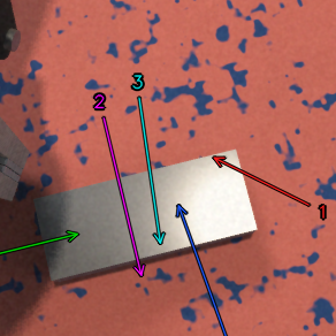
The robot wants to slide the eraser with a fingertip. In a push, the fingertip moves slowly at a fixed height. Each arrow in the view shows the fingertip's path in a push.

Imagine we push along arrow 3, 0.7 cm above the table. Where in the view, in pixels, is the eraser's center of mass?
(146, 216)

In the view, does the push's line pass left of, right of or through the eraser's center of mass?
Right of it

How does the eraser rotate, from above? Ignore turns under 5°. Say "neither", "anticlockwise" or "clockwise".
clockwise
